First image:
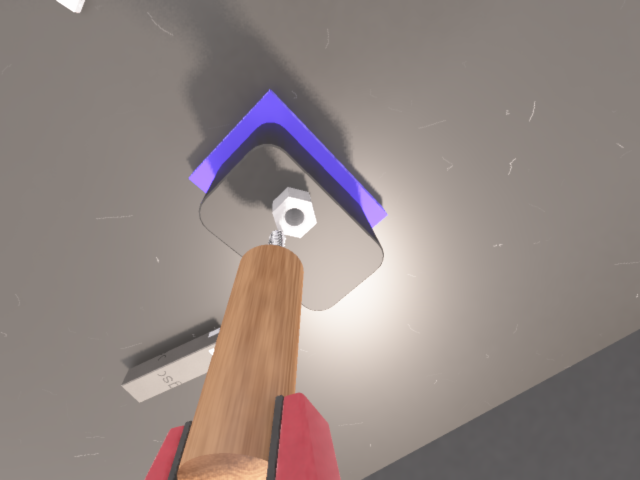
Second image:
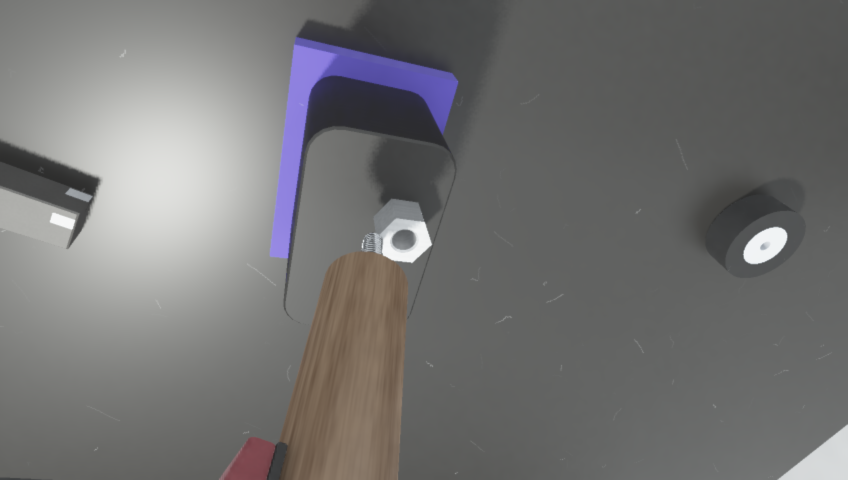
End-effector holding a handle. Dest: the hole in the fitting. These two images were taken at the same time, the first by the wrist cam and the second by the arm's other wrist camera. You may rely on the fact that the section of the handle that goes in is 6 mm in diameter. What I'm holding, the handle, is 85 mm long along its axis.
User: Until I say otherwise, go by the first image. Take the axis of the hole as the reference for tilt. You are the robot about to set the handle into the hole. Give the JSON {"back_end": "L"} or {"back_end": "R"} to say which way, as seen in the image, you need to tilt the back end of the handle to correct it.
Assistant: {"back_end": "R"}
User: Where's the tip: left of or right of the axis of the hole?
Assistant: left
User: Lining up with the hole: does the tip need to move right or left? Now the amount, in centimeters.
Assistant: 0.7 cm right
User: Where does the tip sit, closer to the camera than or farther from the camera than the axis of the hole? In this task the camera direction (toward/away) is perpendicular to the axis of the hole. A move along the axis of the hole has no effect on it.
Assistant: farther
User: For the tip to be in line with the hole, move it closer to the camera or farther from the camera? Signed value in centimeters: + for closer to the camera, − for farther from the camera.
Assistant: +0.7
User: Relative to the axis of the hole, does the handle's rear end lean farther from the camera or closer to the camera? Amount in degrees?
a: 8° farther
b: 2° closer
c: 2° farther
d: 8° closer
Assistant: a
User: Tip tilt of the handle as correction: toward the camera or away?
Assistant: As correction, the tip should be tilted 8° away from the camera.
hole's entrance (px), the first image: (294, 217)
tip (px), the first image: (277, 236)
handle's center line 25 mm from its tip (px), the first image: (269, 279)
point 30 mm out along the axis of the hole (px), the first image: (297, 256)
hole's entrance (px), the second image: (404, 241)
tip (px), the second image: (373, 240)
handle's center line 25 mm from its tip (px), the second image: (364, 296)
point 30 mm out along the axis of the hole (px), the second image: (420, 308)
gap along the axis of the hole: 0.1 cm
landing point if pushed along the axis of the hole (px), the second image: (373, 238)
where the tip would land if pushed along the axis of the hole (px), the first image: (277, 234)
